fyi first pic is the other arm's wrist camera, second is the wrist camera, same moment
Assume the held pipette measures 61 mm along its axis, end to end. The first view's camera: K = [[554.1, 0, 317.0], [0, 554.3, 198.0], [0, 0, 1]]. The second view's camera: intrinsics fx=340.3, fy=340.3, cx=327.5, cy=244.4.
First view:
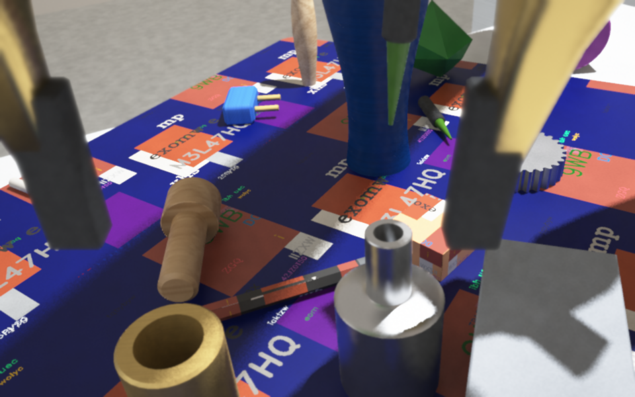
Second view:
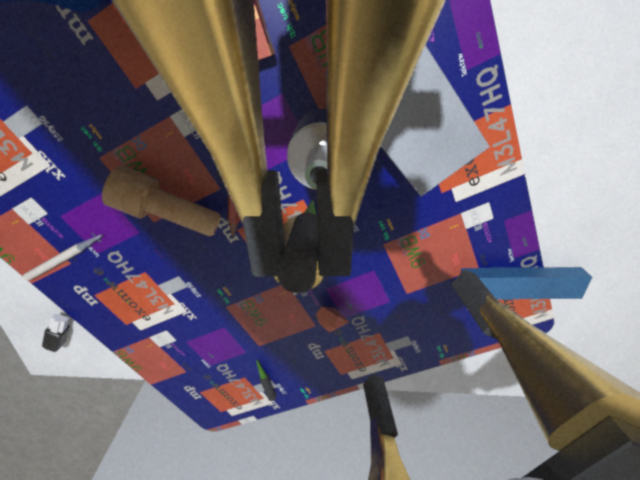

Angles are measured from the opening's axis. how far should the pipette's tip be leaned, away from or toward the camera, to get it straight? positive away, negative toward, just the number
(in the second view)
-7°

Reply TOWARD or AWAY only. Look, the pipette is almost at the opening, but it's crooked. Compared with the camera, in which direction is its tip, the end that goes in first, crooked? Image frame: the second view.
AWAY

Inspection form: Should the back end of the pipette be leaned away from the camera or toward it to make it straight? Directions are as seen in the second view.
The back end should be leaned 7° away from the camera.

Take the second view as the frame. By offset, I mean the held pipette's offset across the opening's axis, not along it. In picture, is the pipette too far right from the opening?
No

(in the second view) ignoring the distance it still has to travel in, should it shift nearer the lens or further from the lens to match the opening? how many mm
further from the lens, 2 mm

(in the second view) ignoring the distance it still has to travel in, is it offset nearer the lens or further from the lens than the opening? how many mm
nearer the lens, 2 mm

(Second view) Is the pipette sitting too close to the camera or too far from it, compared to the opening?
Too close
